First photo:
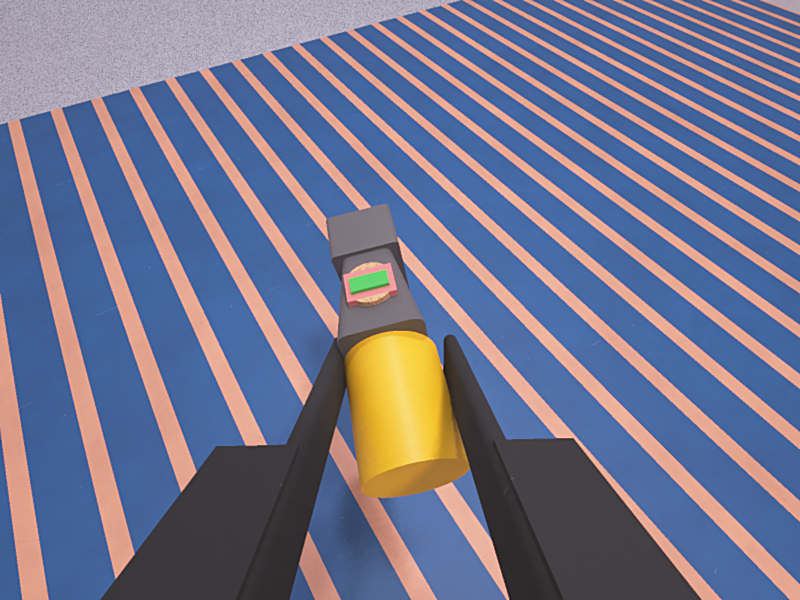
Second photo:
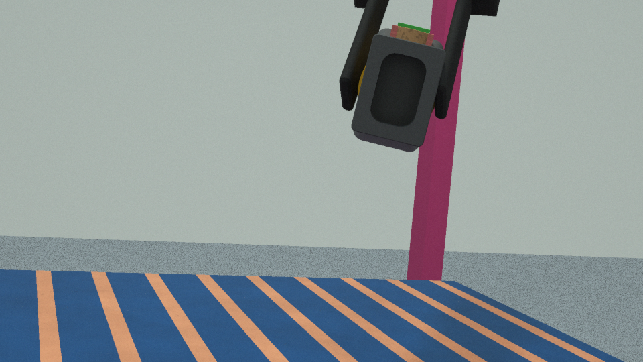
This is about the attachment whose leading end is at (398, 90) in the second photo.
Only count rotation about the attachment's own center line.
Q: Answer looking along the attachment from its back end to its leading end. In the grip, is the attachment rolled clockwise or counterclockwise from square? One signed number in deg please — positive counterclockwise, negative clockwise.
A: 9
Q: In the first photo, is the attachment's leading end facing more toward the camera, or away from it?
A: Away
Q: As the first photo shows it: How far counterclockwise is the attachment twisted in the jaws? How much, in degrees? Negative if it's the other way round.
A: 9
